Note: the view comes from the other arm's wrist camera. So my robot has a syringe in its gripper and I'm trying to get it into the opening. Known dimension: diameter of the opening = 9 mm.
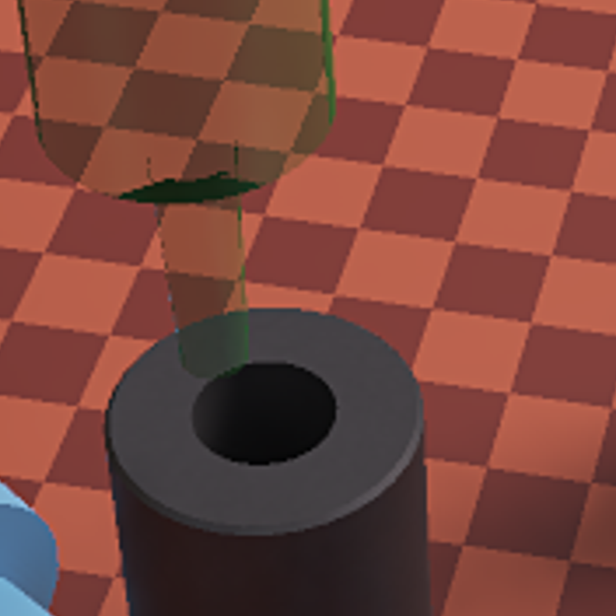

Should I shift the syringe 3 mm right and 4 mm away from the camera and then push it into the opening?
Not yet. Tilt the syringe's tail end 2.2° towards the camera, pivoting on its leading end. Then make that move, and slide it straight in.
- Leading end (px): [214, 355]
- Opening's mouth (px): [264, 412]
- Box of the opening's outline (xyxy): [191, 361, 336, 464]
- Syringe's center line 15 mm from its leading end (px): [192, 158]
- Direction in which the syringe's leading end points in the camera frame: [-0.02, 0.76, 0.64]
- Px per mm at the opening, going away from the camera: 11.5
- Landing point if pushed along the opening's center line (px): [225, 459]
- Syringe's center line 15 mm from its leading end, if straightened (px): [195, 164]
